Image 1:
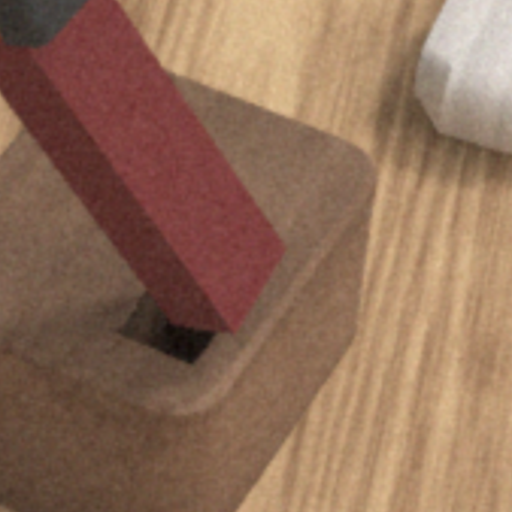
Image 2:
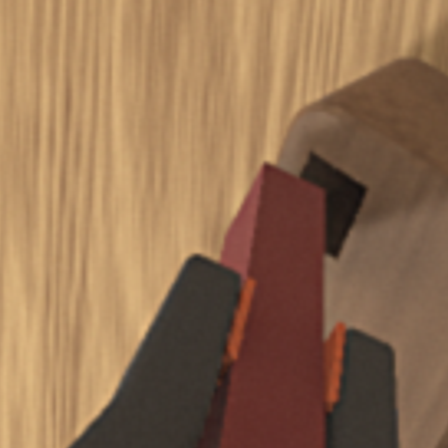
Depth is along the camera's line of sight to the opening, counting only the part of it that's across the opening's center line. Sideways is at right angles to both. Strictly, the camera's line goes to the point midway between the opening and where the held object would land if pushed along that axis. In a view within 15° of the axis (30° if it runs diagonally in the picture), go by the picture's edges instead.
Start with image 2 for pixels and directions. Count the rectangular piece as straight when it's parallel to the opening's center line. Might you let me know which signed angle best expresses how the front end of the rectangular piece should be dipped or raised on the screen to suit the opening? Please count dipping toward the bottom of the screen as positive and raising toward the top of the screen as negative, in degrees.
+15°
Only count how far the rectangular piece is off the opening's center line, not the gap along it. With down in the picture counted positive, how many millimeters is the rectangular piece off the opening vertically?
-3 mm
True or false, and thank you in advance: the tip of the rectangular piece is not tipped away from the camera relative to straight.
False
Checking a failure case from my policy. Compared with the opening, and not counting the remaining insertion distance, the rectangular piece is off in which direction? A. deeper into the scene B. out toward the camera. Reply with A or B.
A
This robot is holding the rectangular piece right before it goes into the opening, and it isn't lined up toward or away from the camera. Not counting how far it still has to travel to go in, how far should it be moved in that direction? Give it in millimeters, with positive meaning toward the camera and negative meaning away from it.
+5 mm
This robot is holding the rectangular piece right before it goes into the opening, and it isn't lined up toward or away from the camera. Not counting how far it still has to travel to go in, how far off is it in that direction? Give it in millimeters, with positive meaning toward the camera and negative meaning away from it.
-5 mm
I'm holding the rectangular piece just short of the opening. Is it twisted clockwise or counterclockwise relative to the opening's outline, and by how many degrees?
Clockwise, 4 degrees.
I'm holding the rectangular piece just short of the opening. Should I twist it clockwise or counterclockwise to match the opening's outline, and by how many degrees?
Counterclockwise, 4 degrees.
